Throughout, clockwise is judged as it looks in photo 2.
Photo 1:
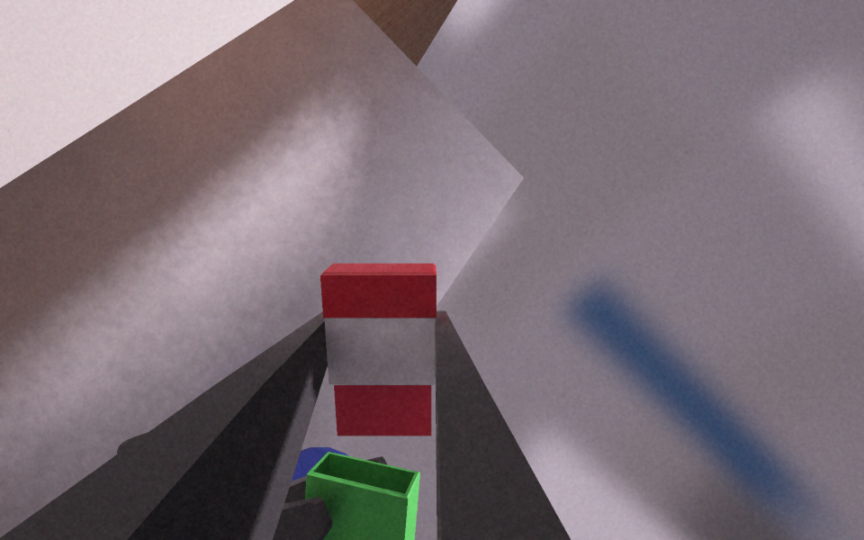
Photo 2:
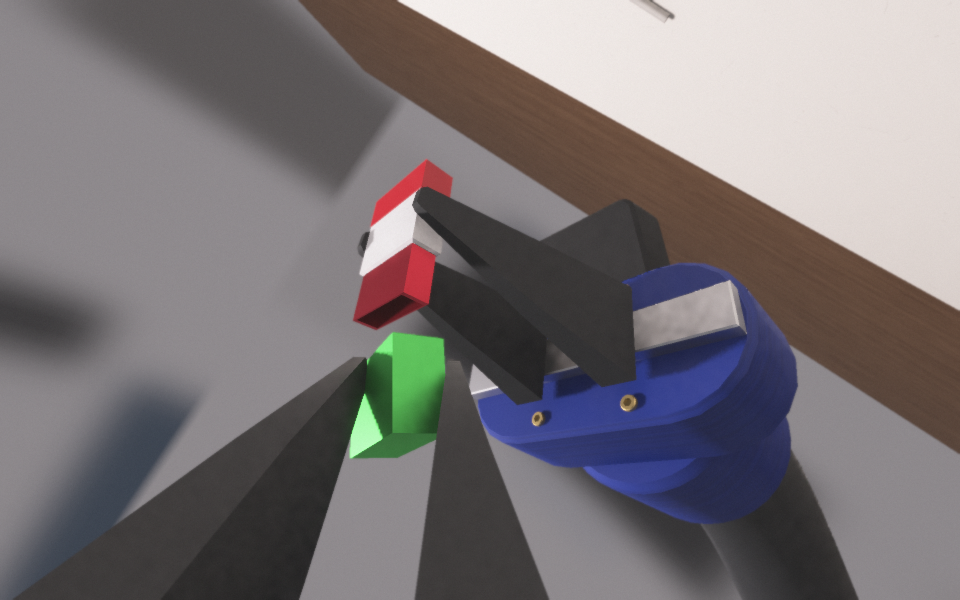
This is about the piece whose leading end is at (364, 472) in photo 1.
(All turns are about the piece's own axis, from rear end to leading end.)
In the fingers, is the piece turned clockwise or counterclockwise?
clockwise
